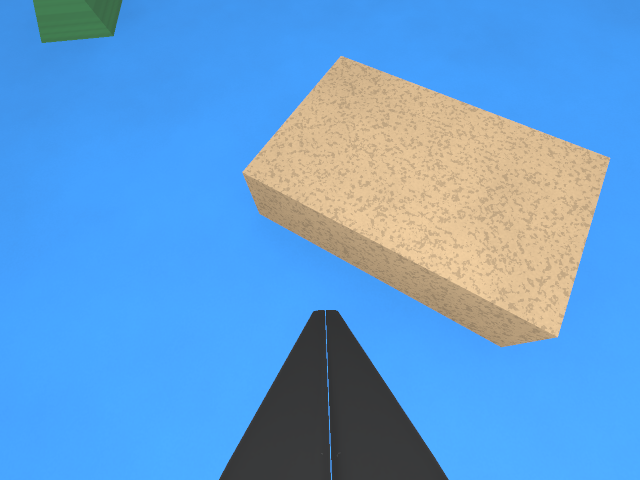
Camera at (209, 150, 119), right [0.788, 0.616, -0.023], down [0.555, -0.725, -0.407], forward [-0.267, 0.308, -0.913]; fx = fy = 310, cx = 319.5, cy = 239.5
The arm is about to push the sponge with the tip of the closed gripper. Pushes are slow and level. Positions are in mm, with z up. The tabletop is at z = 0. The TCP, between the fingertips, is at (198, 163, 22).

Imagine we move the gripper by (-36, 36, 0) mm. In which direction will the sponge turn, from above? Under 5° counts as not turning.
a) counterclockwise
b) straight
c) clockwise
c

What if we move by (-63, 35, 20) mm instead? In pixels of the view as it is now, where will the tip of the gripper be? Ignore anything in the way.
(242, 106)

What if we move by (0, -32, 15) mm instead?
(238, 416)

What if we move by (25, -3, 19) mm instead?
(404, 378)

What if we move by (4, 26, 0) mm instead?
(382, 259)
